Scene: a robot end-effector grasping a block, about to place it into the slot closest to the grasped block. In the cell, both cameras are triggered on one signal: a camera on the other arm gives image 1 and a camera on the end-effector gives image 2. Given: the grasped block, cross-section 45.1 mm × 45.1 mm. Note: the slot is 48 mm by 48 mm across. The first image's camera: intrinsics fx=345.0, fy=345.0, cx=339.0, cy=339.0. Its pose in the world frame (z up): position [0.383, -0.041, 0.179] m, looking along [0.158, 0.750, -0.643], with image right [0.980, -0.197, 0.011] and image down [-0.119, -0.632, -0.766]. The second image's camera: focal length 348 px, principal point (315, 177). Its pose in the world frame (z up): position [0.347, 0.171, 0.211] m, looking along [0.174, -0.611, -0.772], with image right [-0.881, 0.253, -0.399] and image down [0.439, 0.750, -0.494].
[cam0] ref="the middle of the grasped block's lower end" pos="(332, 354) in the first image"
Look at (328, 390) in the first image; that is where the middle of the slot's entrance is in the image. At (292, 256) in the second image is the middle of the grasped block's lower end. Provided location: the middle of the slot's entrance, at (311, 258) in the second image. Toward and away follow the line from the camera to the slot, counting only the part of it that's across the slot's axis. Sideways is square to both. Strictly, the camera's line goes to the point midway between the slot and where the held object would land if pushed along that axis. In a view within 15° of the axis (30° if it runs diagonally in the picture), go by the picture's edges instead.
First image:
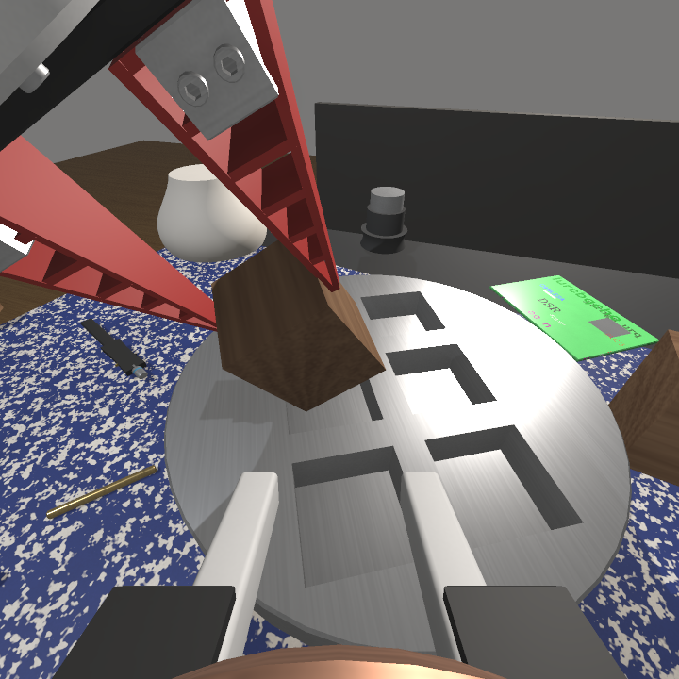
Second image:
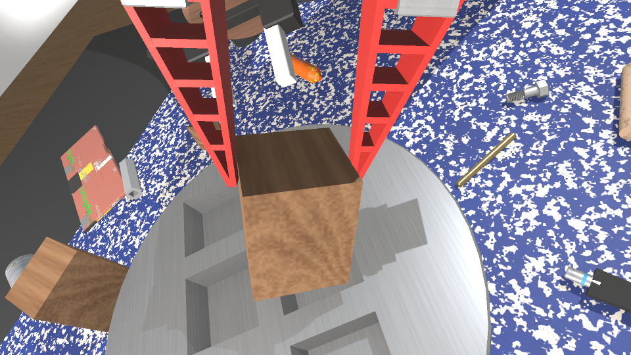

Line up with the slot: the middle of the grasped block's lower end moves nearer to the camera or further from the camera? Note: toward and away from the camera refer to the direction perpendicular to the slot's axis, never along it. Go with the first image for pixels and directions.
Nearer
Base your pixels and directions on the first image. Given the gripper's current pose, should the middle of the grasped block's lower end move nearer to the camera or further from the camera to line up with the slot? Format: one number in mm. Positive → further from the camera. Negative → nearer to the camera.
-6
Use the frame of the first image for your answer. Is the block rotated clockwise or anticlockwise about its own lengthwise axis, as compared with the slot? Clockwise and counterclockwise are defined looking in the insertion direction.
Anticlockwise
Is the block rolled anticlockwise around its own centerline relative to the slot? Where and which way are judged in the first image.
Yes
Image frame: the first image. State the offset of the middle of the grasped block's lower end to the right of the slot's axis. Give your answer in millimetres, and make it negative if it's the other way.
+2
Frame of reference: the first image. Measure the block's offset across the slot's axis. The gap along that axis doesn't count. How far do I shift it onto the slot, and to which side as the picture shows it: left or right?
2 mm to the left
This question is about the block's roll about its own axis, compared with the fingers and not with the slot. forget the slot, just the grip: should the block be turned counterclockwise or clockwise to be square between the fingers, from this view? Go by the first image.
clockwise
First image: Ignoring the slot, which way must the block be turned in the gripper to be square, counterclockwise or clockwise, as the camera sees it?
It must be turned clockwise in the gripper.
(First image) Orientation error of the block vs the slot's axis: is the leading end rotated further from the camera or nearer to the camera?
Further
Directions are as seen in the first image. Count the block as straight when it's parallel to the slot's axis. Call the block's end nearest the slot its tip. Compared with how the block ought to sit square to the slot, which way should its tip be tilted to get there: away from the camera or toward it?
Toward it
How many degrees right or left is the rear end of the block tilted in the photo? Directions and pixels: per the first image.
26° left.
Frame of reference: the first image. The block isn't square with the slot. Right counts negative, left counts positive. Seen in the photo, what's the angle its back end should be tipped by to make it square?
-26°
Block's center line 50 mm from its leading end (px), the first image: (277, 306)
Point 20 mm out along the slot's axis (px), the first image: (328, 364)
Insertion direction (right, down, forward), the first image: [-0.01, 0.77, 0.64]
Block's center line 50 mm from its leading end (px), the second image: (292, 176)
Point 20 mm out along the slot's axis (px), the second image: (296, 246)
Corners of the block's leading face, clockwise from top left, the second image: (243, 232), (322, 220), (348, 283), (253, 301)
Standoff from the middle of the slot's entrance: 22 mm
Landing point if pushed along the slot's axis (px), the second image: (309, 268)
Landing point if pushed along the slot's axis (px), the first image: (332, 383)
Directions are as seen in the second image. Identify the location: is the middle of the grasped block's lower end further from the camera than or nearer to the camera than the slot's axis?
Nearer
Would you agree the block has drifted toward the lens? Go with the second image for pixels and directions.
Yes
